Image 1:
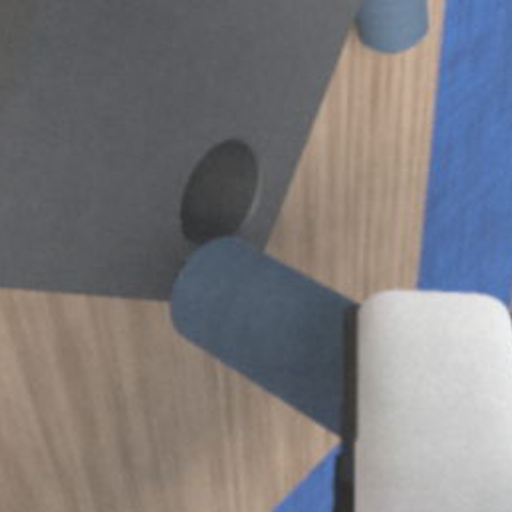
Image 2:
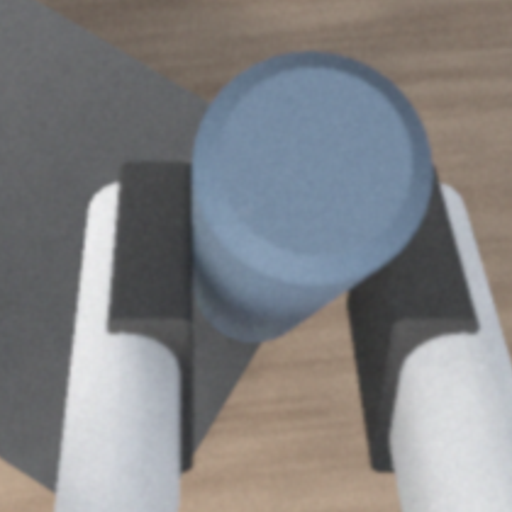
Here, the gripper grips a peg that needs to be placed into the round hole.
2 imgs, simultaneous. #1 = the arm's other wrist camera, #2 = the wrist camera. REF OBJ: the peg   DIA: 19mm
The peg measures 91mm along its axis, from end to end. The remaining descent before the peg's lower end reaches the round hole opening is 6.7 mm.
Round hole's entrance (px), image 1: [223, 197]
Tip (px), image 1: [205, 284]
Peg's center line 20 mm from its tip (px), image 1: [291, 335]
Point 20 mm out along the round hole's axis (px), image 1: [314, 240]
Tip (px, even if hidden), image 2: [253, 282]
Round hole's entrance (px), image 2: [194, 218]
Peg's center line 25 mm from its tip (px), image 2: [263, 263]
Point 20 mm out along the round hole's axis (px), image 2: [199, 186]
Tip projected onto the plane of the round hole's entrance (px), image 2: [250, 290]
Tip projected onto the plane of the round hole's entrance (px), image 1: [176, 269]

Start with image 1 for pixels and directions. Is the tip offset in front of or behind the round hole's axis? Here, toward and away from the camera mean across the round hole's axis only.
In front

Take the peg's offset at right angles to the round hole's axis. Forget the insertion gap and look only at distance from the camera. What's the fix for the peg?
Move it away from the camera.

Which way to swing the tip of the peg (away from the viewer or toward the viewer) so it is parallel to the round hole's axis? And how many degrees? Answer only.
4.7 degrees toward
